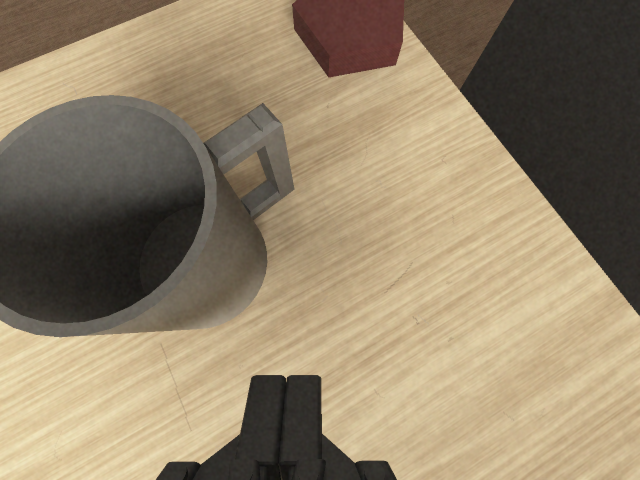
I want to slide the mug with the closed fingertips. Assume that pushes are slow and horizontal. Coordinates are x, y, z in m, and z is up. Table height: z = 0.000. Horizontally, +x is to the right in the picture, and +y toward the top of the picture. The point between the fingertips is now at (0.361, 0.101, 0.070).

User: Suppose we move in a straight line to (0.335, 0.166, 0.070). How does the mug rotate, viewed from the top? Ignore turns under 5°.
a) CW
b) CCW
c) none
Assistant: b

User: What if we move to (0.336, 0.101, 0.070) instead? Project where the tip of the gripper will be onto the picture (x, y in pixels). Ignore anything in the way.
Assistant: (209, 393)

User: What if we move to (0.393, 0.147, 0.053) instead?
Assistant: (373, 261)
